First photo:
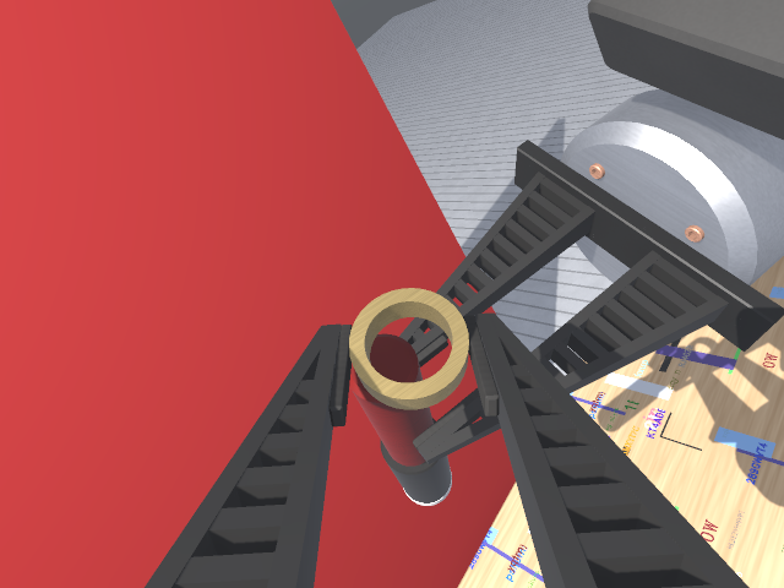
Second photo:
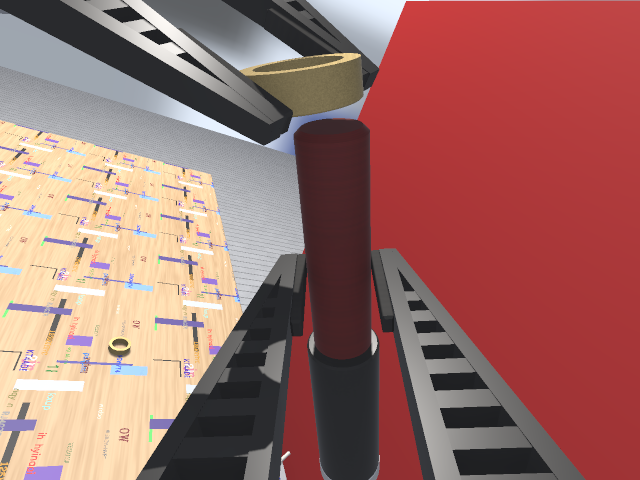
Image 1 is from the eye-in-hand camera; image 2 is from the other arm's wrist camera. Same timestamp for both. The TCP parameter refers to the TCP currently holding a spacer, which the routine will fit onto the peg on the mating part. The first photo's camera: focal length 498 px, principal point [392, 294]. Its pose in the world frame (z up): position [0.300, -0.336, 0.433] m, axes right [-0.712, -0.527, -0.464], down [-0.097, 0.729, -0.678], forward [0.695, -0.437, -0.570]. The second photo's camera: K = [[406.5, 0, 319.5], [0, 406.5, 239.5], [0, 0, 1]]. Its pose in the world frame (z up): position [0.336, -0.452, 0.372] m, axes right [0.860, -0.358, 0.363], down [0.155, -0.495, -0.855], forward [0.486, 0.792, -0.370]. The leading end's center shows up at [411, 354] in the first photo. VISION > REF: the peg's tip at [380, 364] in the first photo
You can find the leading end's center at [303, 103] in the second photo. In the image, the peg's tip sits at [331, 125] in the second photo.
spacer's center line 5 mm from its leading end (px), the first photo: [409, 345]
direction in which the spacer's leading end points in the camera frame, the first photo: [0.11, 0.48, 0.87]
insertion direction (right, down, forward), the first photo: [0.14, 0.52, 0.84]
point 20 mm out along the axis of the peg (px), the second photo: [325, 20]
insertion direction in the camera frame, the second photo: [0.07, 0.87, 0.49]
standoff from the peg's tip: 6.1 mm
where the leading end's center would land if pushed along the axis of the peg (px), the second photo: [306, 134]
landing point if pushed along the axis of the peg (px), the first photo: [414, 366]
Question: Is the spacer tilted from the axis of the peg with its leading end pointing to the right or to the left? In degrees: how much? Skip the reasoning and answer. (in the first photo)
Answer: 0.9 degrees left
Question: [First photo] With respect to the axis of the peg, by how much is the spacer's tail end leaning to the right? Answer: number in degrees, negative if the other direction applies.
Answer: 0.9
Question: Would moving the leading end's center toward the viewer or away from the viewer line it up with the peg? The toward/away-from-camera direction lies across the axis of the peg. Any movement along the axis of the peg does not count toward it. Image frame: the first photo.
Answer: away
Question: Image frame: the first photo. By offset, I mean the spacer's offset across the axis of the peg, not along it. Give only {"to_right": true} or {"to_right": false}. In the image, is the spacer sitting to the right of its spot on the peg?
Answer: {"to_right": true}
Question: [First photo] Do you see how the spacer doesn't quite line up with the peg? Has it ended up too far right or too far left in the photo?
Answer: It's ended up too far right.
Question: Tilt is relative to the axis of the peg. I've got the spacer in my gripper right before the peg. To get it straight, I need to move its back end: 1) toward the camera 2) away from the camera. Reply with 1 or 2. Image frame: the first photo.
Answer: 2
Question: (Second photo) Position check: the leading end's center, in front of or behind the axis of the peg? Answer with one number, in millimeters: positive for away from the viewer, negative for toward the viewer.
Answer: -5.3
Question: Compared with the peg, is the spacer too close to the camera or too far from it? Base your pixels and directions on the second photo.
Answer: Too close
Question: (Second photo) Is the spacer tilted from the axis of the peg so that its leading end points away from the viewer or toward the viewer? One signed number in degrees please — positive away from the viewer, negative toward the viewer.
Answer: -0.4
